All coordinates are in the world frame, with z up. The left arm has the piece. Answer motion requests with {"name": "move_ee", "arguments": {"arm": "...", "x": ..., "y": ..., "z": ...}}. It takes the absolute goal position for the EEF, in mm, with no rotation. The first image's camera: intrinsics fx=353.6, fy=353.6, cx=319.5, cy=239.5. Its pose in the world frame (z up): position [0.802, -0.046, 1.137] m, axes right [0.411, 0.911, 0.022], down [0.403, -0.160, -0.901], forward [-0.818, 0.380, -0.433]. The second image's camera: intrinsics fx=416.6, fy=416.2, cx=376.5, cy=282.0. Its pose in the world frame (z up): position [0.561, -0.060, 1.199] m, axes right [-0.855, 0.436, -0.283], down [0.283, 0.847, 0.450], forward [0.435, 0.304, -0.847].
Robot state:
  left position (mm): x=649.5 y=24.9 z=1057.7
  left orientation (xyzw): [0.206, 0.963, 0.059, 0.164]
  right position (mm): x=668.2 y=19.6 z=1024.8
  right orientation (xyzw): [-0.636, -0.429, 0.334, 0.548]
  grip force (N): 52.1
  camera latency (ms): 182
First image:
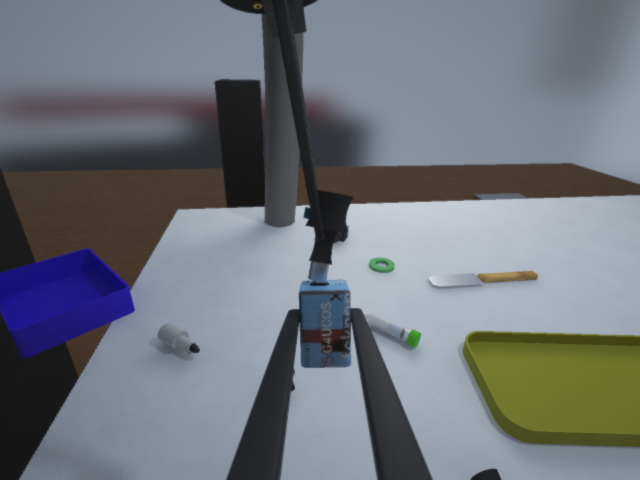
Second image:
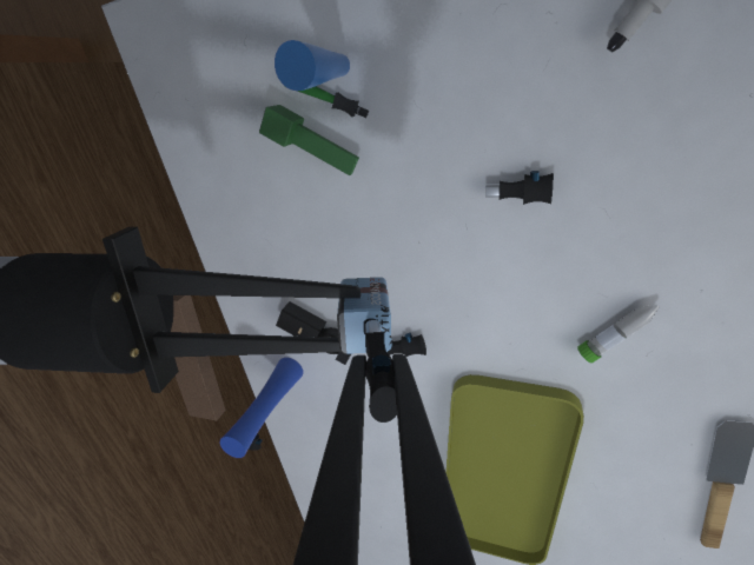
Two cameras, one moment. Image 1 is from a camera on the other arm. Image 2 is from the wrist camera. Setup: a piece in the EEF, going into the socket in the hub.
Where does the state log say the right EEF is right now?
x=668.2 y=19.6 z=1024.8
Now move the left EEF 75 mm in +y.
{"name": "move_ee", "arguments": {"arm": "left", "x": 649.5, "y": 99.9, "z": 1057.7}}
